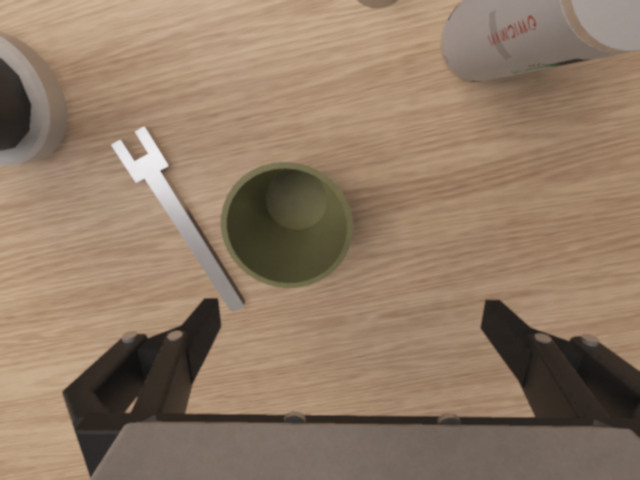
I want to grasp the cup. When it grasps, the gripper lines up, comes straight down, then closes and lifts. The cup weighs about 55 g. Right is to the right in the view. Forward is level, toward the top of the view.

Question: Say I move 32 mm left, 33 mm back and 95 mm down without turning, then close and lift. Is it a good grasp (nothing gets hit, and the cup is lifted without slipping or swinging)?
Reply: No.

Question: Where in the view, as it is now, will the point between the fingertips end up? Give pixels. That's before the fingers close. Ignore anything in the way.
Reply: [295, 280]
